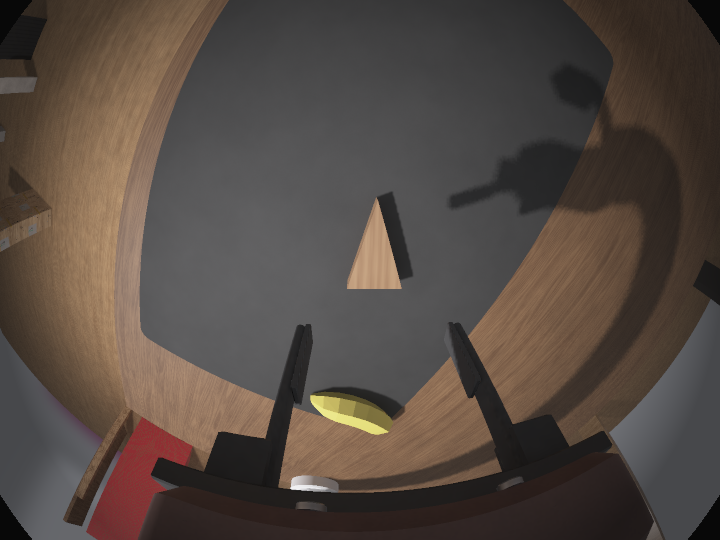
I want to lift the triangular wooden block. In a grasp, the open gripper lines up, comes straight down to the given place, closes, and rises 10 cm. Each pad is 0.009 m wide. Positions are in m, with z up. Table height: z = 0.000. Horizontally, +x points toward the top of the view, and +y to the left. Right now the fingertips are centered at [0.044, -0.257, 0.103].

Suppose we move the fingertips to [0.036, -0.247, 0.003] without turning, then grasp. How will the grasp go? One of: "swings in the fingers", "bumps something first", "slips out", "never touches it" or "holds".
bumps something first
